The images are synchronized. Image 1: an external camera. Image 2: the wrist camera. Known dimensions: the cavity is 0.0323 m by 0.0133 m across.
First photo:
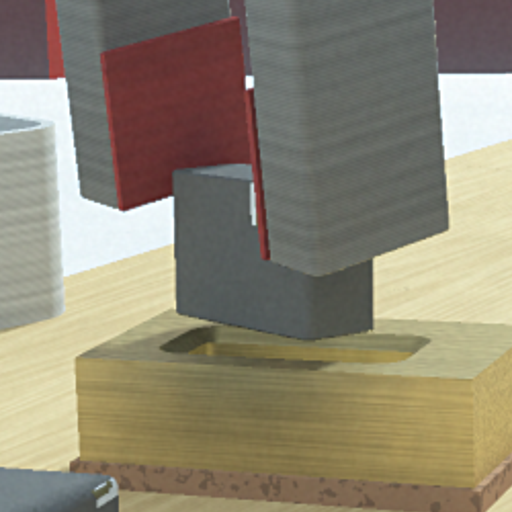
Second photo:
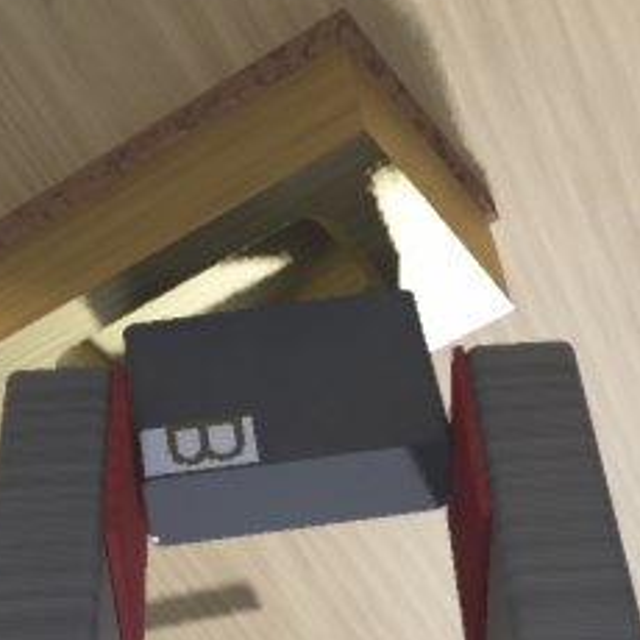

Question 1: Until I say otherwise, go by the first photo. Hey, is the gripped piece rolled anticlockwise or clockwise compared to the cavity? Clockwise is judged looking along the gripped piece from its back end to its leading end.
clockwise
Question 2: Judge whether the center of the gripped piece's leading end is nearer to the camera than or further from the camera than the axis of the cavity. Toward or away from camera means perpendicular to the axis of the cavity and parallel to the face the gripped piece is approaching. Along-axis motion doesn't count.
further
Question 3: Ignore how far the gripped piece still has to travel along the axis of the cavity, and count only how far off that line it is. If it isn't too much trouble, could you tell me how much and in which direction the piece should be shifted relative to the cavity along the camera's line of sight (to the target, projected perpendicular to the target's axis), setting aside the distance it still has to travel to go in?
4.3 mm toward the camera
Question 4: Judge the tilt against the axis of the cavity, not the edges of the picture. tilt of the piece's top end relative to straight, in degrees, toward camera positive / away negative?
-3°
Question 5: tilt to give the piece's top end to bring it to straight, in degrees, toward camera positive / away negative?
+3°
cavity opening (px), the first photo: [294, 344]
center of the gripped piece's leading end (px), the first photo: [272, 322]
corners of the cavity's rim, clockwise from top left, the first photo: [168, 349], [206, 328], [420, 338], [389, 360]
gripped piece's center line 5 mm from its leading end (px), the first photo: [272, 287]
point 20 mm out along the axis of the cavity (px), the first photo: [289, 201]
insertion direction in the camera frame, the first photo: [0.03, 0.98, 0.18]
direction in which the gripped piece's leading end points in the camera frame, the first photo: [0.01, 0.99, 0.14]
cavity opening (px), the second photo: [220, 330]
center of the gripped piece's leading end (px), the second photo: [270, 341]
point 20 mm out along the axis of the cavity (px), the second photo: [239, 471]
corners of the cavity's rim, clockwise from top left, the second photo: [66, 364], [312, 225], [377, 296], [138, 424]
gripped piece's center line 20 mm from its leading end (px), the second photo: [298, 488]
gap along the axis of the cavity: 2.2 mm
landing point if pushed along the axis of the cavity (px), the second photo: [268, 326]
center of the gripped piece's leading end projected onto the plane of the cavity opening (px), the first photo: [273, 337]
